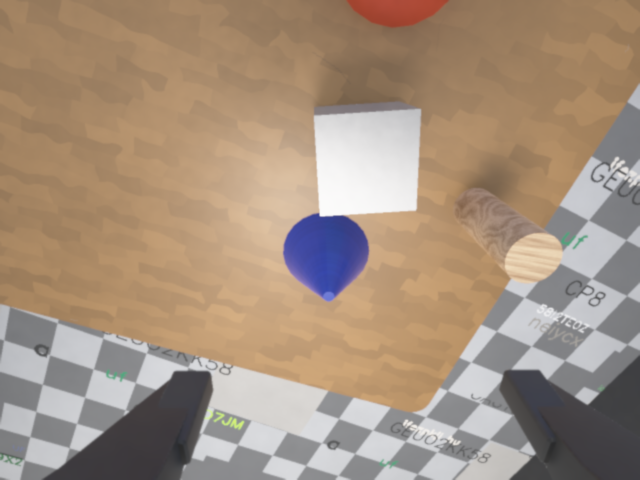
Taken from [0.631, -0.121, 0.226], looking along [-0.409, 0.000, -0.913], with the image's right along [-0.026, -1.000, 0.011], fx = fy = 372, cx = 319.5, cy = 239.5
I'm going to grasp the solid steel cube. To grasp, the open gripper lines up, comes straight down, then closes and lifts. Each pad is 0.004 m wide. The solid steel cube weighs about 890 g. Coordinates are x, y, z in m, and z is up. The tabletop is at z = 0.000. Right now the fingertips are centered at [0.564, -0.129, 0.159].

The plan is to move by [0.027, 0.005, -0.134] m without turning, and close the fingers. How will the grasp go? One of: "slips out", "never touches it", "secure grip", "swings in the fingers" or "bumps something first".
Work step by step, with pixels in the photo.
Open fingertips: [260, 154] and [387, 154]
Their height above the table: 0.025 m
Way in: a finger hits the solid steel cube at [413, 159].
Answer: bumps something first

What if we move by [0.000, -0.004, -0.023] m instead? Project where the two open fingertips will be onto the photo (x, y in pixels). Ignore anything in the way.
[248, 320] and [479, 320]

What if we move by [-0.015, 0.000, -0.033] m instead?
[244, 339] and [448, 339]

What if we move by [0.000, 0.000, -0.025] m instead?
[234, 316] and [461, 315]

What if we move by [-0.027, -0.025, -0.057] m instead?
[320, 324] and [487, 324]

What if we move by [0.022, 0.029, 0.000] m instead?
[60, 303] and [383, 303]

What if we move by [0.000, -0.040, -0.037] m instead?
[362, 290] and [569, 290]

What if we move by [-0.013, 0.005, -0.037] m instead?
[230, 327] and [430, 327]
